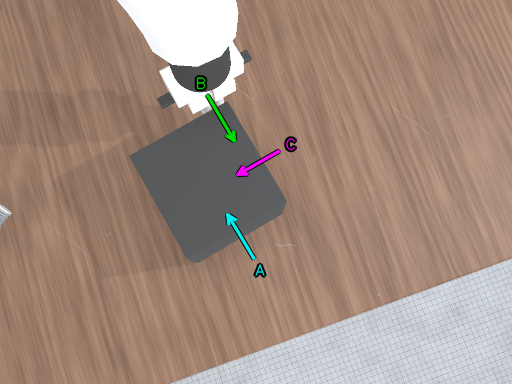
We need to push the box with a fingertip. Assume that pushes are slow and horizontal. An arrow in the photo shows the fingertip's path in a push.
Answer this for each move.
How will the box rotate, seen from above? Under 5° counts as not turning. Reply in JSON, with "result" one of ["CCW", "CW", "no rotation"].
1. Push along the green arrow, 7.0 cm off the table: {"result": "CW"}
